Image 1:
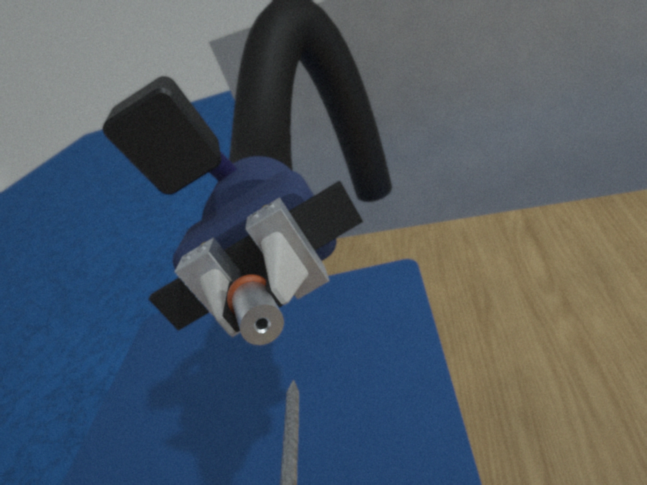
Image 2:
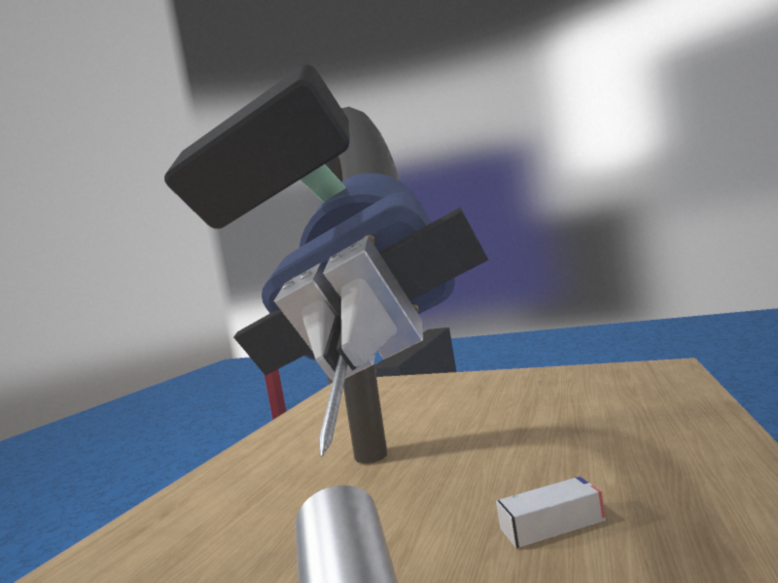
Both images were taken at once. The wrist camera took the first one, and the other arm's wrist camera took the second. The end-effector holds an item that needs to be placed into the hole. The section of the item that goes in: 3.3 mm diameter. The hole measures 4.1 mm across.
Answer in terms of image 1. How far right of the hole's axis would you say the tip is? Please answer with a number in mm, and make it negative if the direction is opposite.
1.6
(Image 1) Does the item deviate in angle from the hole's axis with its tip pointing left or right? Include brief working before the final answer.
Tip at (293, 381)
30 mm back along its center line: (288, 483)
If it were straight, that would be at (335, 472)
The difference has a component of 47.7 px left
At about 5.49 px/mm, that's 47.7 / 5.49 = 8.7 mm
Its tail end leans asin(8.7 / 30) = 17° that way, so its tip points right
Answer: Right
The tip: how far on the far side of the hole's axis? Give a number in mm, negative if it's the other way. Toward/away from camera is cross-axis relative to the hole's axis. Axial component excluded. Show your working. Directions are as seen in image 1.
Image 1: tip at (293, 381), hole at (262, 324)
Image 2: tip at (321, 455), hole at (337, 519)
Let g be the gap along the axis, d the offset away from image 1's camera, and s the offset to the right in image 1
s ≈ 1.6 mm
In image 1 it looks 16.9 mm out along the axis: 0.48 g + 0.88 d - 0.01 s = 16.9
In image 2 it looks 13.8 mm out along the axis: 0.69 g - 0.72 d - 0.09 s = 13.8
Solving: g = 25.7 mm, d = 5.2 mm
Answer: 5.2
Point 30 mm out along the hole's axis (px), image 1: (285, 378)
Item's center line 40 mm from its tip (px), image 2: (343, 360)
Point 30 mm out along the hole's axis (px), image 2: (320, 424)
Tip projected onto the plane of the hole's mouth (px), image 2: (335, 545)
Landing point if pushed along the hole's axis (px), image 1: (272, 335)
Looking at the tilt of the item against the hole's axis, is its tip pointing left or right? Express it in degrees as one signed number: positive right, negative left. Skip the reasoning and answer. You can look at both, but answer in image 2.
-16
